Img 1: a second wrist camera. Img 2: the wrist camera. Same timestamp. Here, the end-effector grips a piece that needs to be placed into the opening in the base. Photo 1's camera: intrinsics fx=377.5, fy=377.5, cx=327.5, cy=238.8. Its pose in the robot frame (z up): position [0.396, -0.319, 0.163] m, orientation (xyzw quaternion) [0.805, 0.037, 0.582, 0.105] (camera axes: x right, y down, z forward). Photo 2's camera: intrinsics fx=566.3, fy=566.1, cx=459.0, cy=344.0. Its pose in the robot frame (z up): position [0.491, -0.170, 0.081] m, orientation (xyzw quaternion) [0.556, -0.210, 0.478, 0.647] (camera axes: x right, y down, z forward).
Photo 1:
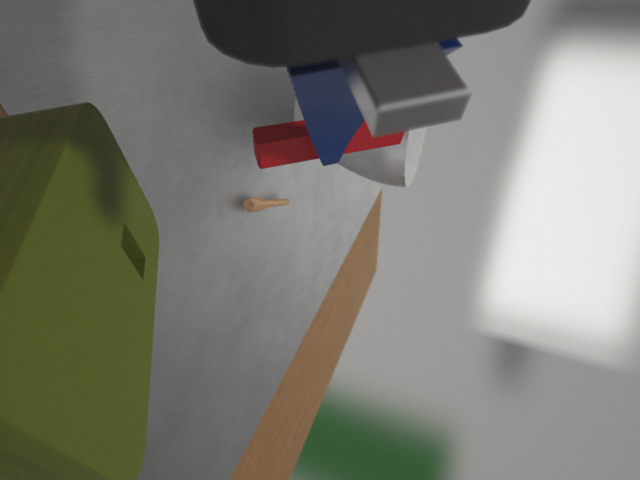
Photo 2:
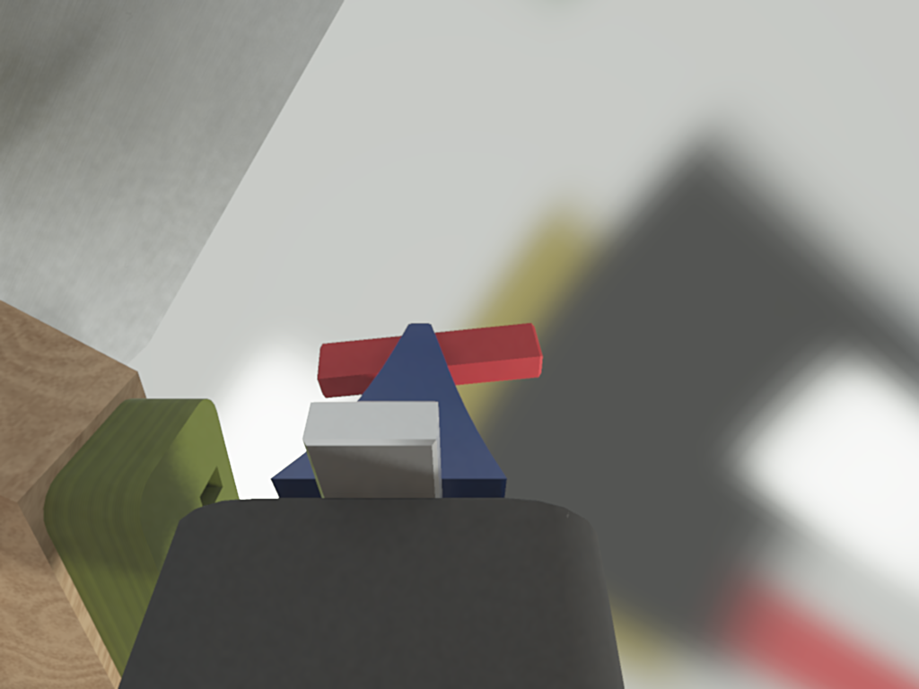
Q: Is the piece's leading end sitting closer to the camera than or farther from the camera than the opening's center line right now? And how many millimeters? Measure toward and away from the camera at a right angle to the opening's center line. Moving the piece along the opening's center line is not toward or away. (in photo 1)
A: 32 mm farther

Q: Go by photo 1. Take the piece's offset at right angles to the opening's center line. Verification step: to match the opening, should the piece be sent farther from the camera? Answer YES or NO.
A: NO

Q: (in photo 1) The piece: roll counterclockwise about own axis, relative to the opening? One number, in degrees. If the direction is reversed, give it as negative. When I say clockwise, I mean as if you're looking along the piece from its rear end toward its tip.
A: 16

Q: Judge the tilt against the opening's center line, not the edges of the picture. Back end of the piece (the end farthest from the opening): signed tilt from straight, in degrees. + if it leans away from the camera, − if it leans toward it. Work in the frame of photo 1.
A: 6°

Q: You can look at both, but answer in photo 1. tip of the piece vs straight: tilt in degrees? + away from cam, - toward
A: -6°

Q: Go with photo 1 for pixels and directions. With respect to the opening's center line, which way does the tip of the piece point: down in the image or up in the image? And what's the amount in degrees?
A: 1° up

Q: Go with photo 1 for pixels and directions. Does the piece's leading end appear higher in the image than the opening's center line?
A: Yes

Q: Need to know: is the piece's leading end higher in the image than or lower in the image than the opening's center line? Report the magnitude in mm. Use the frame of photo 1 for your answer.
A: 20 mm higher
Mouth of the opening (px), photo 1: (134, 251)
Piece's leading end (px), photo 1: (255, 149)
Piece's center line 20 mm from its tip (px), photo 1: (313, 139)
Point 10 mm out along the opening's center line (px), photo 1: (176, 242)
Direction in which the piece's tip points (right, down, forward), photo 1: [-0.94, 0.22, -0.24]
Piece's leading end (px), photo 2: (320, 371)
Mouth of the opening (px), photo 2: (211, 491)
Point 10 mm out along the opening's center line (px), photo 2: (248, 491)
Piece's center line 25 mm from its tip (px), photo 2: (423, 360)
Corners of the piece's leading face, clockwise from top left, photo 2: (319, 347), (324, 364), (322, 394), (316, 378)
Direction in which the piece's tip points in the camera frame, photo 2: [-0.99, 0.10, -0.04]
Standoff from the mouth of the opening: 34 mm
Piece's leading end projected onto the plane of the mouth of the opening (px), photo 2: (180, 371)
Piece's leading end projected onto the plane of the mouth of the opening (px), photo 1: (147, 171)

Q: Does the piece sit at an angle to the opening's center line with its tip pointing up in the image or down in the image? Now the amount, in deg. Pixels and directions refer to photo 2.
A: 6° down

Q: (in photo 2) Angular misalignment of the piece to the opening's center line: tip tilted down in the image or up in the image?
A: Down
